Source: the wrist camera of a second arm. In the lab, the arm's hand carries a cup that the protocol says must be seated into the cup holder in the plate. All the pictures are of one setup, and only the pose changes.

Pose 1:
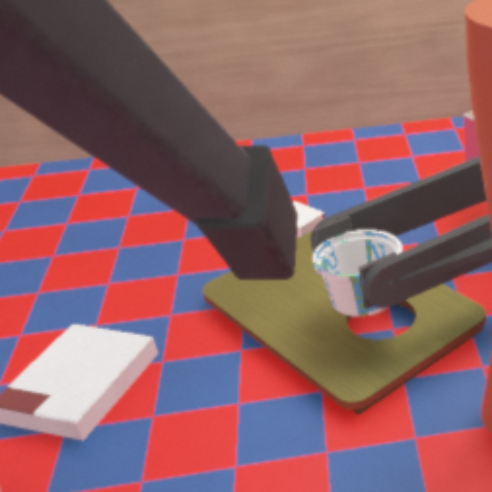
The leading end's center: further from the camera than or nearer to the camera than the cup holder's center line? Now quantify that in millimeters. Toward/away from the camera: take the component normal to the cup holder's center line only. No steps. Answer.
nearer, 5.6 mm
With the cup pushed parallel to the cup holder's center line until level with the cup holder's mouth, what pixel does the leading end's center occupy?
[368, 327]

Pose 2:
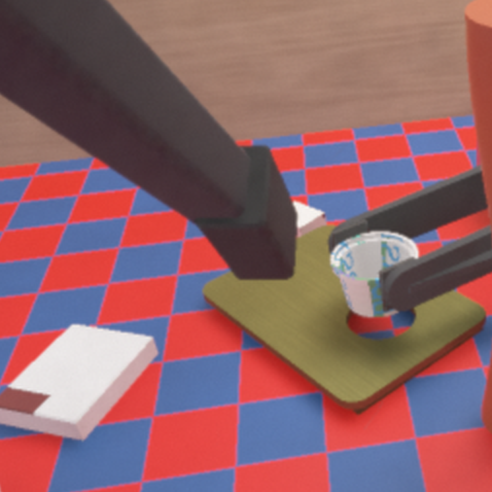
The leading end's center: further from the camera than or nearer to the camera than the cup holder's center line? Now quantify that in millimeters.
0.0 mm
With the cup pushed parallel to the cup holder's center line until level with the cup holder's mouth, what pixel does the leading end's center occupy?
[381, 316]

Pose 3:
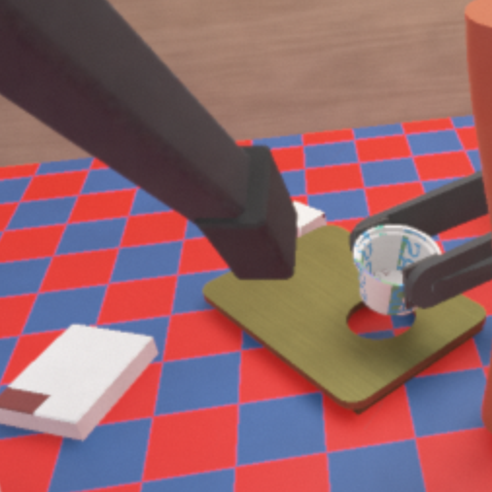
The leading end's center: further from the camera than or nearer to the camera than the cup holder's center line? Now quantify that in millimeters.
nearer, 1.8 mm
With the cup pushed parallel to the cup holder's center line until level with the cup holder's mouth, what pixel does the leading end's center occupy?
[394, 318]

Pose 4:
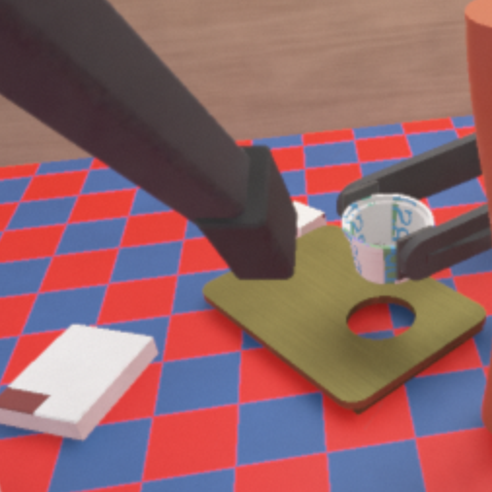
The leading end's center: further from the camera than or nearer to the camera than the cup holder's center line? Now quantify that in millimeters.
nearer, 2.1 mm
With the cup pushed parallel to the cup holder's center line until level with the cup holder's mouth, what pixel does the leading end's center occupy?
[393, 318]

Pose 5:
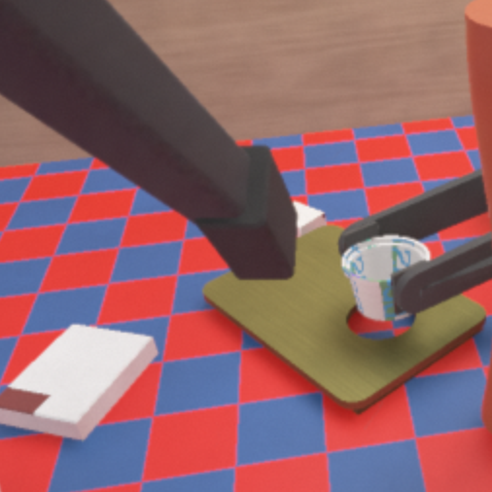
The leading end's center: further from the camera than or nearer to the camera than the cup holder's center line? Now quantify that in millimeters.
nearer, 3.9 mm
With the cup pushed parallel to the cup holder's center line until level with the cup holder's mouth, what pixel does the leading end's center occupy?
[391, 322]

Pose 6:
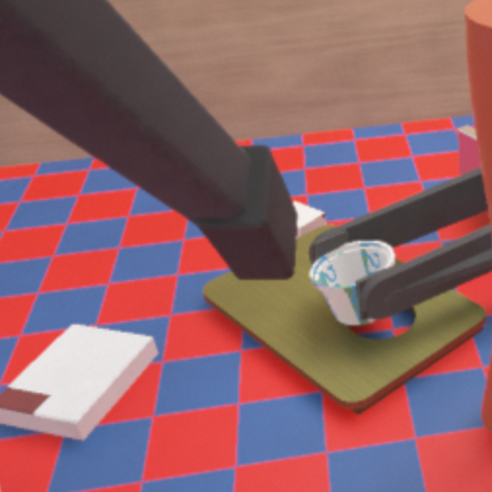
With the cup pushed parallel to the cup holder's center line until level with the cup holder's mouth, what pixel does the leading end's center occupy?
[366, 317]

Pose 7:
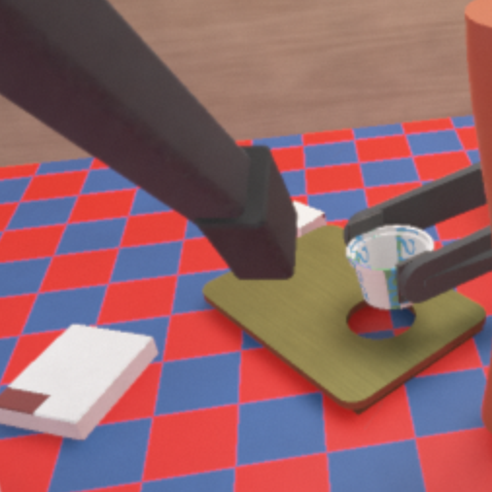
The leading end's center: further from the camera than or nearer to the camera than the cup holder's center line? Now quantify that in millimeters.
further, 0.8 mm
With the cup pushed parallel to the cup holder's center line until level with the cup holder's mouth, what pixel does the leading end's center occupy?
[397, 313]

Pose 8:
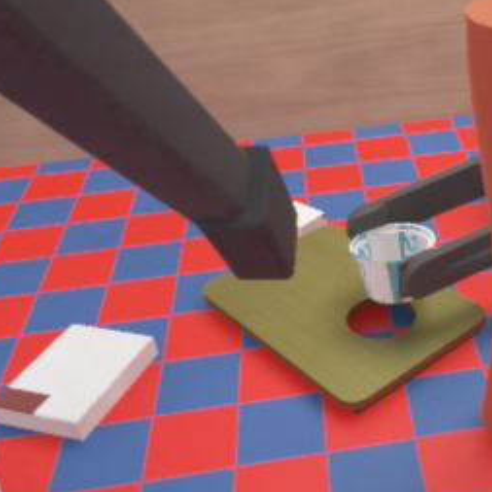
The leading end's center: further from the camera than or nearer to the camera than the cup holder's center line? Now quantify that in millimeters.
further, 3.8 mm
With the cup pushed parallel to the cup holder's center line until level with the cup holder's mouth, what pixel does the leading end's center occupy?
[400, 308]
